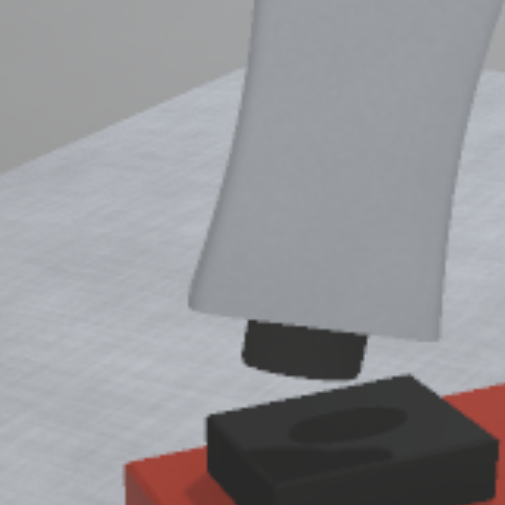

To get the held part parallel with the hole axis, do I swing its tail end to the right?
no

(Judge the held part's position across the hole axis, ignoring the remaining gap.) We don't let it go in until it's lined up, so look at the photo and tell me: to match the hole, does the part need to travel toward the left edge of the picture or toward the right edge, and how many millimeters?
Toward the right edge, 5 mm

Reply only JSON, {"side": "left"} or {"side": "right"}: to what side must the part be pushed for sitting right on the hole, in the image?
{"side": "right"}

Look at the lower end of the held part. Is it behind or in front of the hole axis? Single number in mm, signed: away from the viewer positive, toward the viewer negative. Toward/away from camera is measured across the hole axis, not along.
-2

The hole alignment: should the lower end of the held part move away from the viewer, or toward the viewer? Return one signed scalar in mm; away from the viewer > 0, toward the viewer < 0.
2

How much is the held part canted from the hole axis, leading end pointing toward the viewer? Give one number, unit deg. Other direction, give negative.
4

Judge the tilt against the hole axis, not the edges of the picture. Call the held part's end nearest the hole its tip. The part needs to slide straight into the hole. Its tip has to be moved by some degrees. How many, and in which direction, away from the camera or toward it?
4 degrees, away from the camera.

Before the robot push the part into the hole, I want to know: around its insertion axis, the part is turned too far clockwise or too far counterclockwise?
Too far clockwise

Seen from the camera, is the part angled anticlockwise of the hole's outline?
No

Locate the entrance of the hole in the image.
(346, 425)

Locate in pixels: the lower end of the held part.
(299, 369)

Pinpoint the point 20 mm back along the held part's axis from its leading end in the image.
(338, 173)

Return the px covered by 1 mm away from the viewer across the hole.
4.5

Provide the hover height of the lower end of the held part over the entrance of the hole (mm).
7 mm

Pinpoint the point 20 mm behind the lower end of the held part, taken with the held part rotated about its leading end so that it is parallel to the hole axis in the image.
(301, 176)

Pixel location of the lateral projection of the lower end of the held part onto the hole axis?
(348, 359)

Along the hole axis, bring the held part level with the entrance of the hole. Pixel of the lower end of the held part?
(298, 435)
